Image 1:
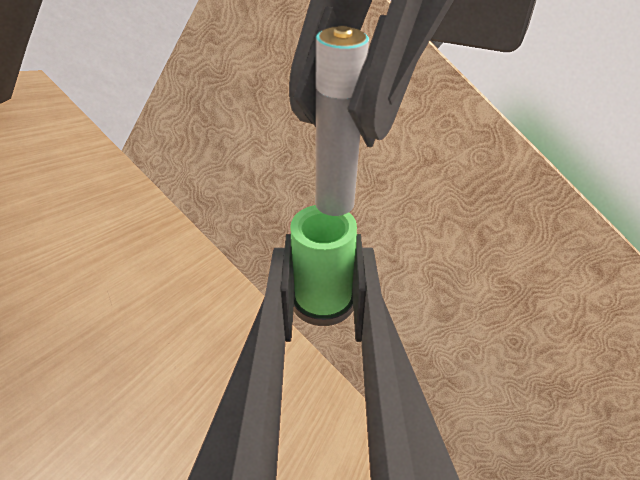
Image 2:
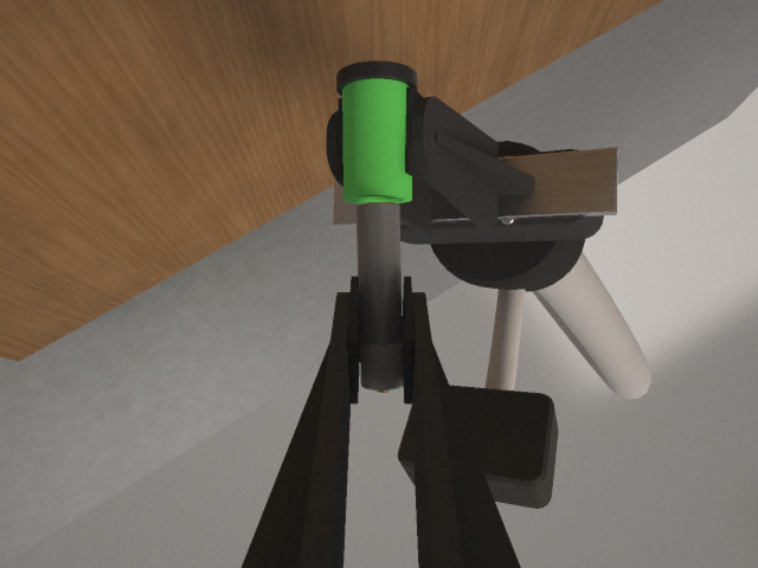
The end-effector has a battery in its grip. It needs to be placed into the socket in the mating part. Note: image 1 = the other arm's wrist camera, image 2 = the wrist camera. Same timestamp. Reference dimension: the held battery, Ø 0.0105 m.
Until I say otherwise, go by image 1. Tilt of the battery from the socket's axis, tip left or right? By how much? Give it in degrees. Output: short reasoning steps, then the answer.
Tip at [334, 204]
30 mm back along its center line: [339, 100]
If it were straight, that would be at [337, 100]
The difference has a component of 2.2 px right
At about 4.5 px/mm, that's 2.2 / 4.5 = 0.5 mm
Its tail end leans asin(0.5 / 30) = 1° that way, so its tip points left
Answer: 1° left
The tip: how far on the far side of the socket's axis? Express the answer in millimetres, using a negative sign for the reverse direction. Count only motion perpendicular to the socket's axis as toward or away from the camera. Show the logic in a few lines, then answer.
Image 1: tip at [334, 204], socket at [323, 225]
Image 2: tip at [377, 204], socket at [377, 200]
Let g be the gap along the axis, d the offset away from image 1's camera, and s the offset to the right in image 1
s ≈ 2.8 mm
In image 1 it looks 5.8 mm out along the axis: 0.74 g + 0.68 d - 0.01 s = 5.8
In image 2 it looks 1.1 mm out along the axis: 0.99 g - 0.12 d - 0.05 s = 1.1
Solving: g = 2.0 mm, d = 6.4 mm
Answer: 6.4
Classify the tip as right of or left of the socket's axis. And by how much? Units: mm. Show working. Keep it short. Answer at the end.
Tip at [334, 204], socket at [323, 225]
Gap along the axis ≈ 2.0 mm
Pushed straight in, it lands at [334, 209]
Its miss has a component of 10.6 px right
Scale that way ≈ 3.74 px/mm
Offset = 10.6 / 3.74 = 2.8 mm
Answer: 2.8 mm right
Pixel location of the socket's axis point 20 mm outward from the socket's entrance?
[323, 161]
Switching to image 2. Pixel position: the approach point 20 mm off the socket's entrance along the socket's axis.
[378, 278]
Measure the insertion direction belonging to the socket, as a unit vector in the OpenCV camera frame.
[-0.01, -1.00, -0.03]
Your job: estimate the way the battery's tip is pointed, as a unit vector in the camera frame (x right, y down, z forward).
[-0.03, -1.00, -0.03]
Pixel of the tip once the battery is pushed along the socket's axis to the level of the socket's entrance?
[377, 196]
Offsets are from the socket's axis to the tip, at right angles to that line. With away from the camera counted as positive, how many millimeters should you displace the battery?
7.0 mm
